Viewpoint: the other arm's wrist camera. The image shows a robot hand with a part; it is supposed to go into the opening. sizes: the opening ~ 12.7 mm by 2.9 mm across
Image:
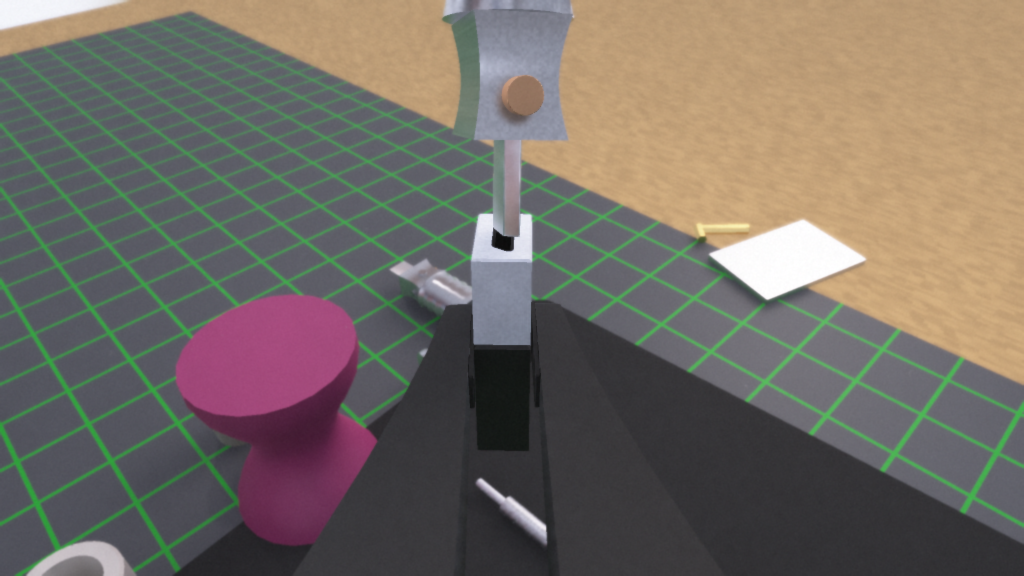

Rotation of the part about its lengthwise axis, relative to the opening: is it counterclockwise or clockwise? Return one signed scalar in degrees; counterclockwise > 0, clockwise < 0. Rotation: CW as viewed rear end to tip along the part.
+15
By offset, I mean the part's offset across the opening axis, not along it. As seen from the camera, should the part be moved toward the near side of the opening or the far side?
far
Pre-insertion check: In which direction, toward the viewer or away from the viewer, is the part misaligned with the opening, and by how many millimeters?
Toward the viewer, 2.0 mm
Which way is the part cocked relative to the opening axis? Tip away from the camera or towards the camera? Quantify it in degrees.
Towards, 15°
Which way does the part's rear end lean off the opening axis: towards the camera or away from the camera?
Away
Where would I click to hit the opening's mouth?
(503, 234)
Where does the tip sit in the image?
(504, 231)
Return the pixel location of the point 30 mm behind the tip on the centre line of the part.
(506, 60)
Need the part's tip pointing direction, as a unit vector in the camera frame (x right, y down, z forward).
[-0.01, 0.97, 0.26]
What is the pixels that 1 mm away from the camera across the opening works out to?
2.3
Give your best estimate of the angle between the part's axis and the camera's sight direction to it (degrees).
80°
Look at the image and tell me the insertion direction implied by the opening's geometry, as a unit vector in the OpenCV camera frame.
[0.00, 0.87, 0.50]
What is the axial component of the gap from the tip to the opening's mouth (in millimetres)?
1.7 mm
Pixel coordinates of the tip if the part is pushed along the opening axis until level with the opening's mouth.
(504, 239)
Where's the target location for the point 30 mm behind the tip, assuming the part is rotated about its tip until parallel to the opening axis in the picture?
(503, 63)
